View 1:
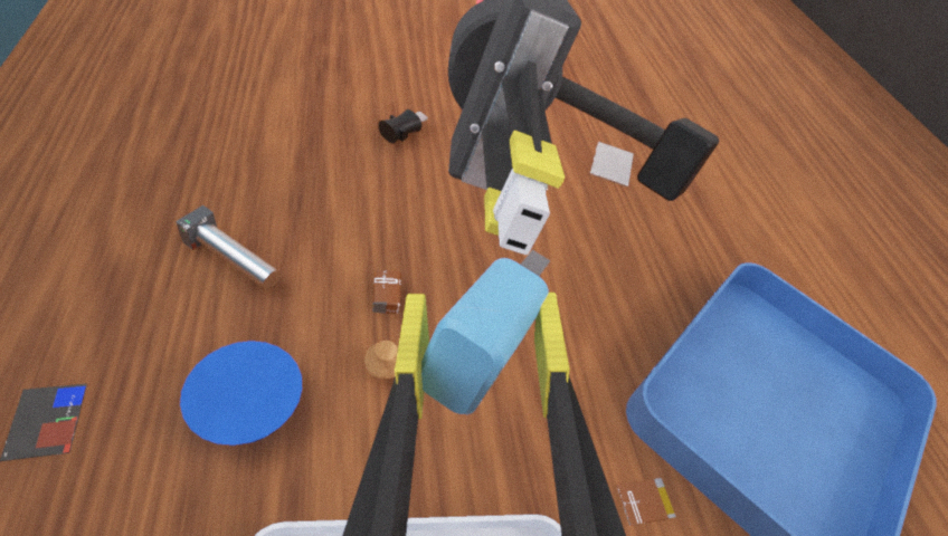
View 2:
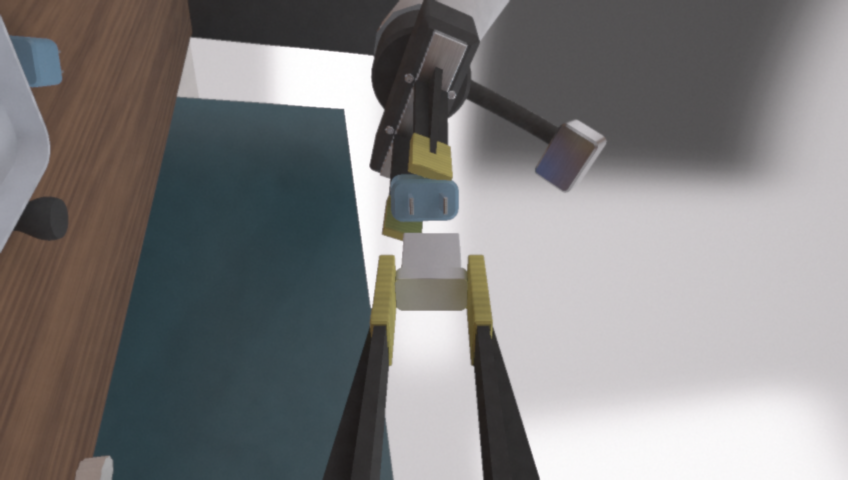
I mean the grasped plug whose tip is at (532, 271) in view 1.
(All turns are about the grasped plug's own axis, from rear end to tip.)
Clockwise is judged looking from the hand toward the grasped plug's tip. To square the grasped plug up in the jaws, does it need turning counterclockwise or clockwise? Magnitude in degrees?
22.3° counterclockwise
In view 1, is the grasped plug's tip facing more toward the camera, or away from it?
Away
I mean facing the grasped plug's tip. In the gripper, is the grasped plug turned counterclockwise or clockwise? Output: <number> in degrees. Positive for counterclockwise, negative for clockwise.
22.3
